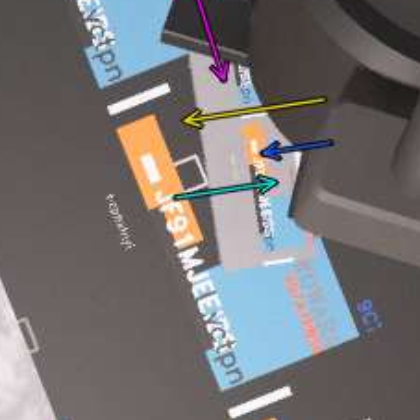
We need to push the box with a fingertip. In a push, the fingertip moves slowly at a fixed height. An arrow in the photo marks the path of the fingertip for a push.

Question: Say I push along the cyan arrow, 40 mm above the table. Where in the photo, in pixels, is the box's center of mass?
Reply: (249, 154)

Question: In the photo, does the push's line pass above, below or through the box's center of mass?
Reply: Below it

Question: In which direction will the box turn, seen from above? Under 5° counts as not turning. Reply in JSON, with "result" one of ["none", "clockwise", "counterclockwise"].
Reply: {"result": "counterclockwise"}
